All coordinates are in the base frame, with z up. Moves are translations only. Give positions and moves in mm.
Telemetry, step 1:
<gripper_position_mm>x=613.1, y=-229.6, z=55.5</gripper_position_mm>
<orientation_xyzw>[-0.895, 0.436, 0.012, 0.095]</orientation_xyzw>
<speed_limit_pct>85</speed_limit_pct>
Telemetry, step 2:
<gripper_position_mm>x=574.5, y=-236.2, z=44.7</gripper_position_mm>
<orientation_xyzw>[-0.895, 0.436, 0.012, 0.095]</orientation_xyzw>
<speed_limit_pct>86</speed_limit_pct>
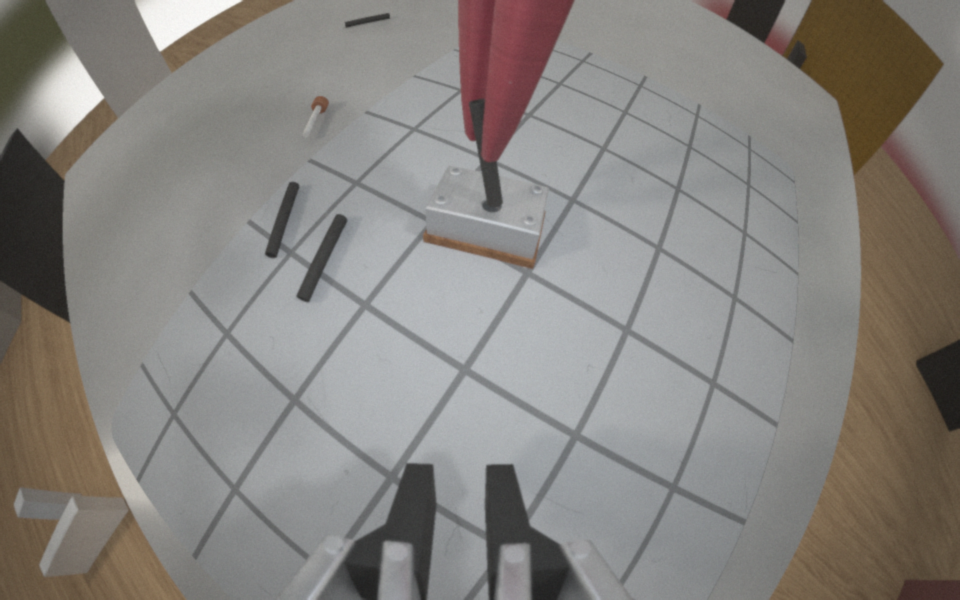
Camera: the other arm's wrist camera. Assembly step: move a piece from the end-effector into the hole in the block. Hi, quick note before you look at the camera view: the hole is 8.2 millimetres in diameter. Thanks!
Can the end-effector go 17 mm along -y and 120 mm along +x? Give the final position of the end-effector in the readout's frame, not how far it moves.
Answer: x=694.5, y=-253.2, z=44.7
